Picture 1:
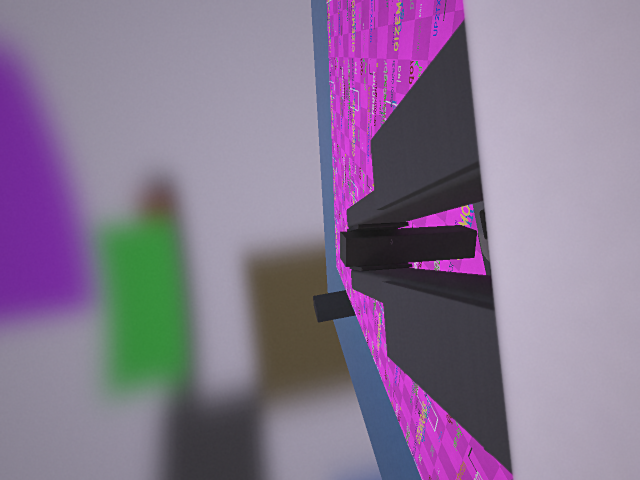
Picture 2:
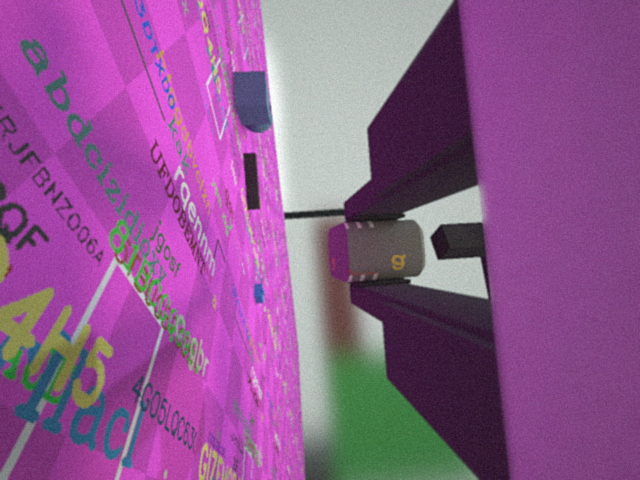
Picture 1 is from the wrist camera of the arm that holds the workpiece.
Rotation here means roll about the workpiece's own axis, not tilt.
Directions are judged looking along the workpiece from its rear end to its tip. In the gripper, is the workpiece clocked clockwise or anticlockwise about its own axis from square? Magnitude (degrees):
clockwise, 18°

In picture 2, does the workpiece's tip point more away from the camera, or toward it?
toward
